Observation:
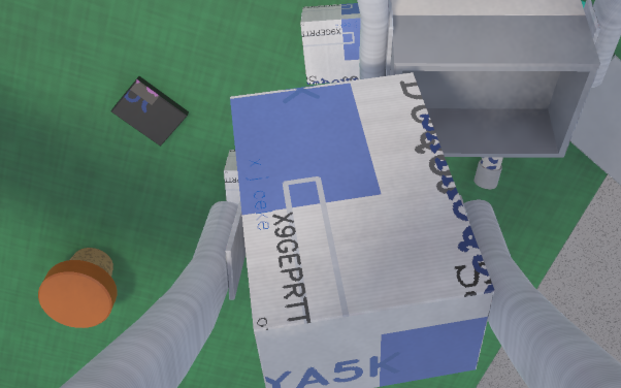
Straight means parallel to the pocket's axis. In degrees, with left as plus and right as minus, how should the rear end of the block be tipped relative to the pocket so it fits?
+11°

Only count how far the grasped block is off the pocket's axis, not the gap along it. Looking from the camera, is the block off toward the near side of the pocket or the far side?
Near side

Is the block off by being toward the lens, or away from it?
Toward the lens, 9 mm.

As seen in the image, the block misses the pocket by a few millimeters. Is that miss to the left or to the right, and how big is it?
To the left, 31 mm

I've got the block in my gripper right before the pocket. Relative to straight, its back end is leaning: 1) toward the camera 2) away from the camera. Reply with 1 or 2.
1

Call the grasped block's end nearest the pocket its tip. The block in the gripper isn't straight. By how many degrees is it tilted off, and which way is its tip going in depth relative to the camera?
4°, tip away from the camera
